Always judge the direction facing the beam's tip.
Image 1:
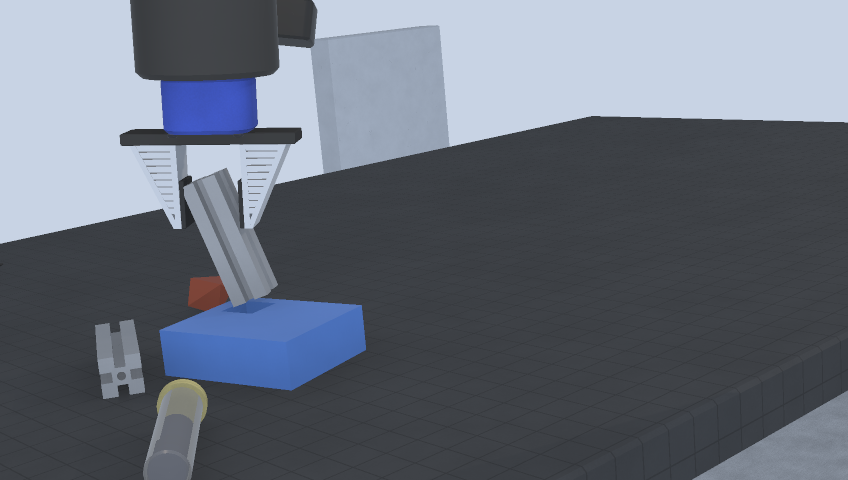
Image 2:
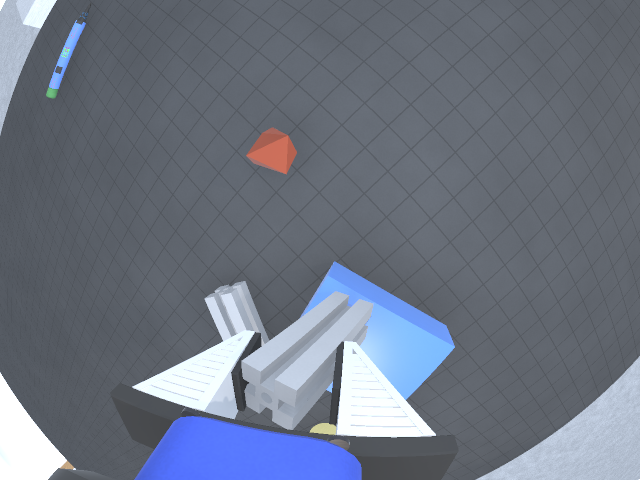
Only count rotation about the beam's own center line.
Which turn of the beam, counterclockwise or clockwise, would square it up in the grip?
Clockwise
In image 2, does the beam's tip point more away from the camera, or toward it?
Away
